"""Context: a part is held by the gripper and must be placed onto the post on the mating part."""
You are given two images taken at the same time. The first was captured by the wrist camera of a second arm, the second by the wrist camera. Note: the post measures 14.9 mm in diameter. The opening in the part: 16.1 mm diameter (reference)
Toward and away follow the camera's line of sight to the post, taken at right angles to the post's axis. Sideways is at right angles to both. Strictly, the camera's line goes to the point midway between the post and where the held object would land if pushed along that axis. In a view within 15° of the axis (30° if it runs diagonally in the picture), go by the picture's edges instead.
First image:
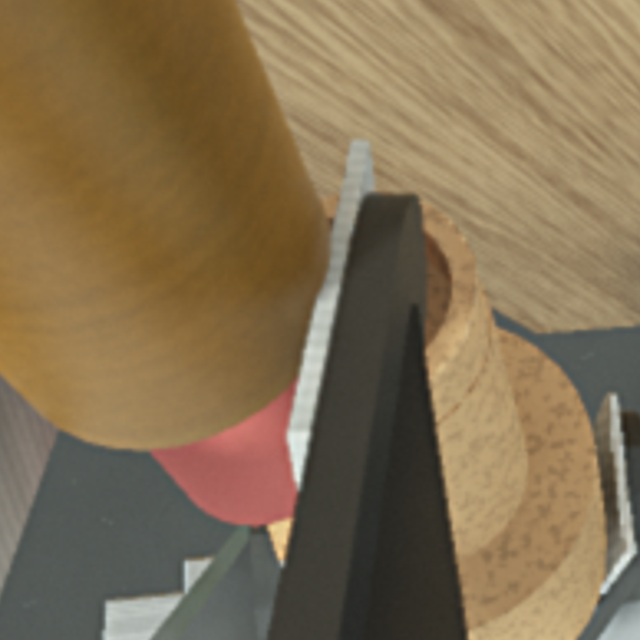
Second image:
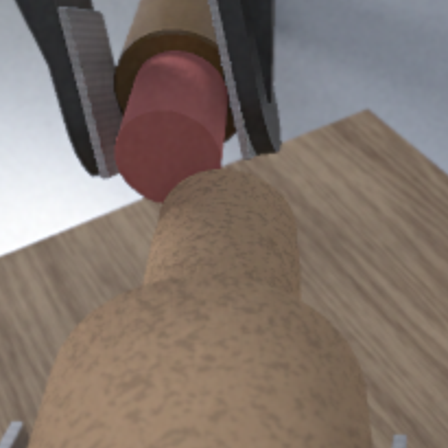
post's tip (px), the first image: [268, 433]
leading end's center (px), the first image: [357, 294]
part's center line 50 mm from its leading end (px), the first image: [435, 479]
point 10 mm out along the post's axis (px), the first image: [294, 472]
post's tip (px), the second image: [168, 159]
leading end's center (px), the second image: [228, 229]
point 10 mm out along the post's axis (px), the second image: [163, 187]
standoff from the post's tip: 0.8 mm
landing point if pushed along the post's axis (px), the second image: [229, 227]
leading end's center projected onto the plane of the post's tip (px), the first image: [355, 290]
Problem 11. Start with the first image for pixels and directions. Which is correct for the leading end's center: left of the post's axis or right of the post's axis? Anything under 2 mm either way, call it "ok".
right
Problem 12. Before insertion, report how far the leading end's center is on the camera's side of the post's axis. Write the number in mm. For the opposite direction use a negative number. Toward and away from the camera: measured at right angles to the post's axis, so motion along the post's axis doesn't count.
-7.7
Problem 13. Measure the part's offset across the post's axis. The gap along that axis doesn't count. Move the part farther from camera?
No
